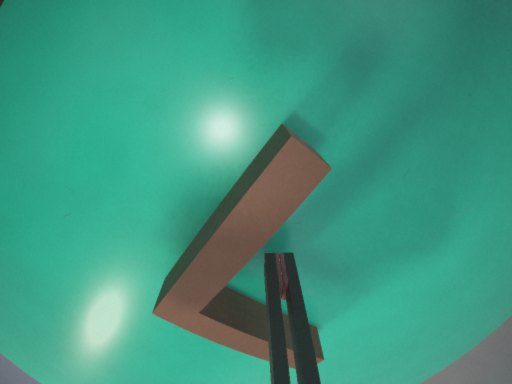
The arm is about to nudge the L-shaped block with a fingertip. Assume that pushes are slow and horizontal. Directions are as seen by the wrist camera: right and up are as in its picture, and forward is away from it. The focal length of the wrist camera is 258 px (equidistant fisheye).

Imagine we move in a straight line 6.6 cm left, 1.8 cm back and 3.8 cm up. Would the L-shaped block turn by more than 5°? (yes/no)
yes

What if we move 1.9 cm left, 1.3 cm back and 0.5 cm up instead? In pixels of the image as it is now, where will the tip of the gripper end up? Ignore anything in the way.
(239, 259)
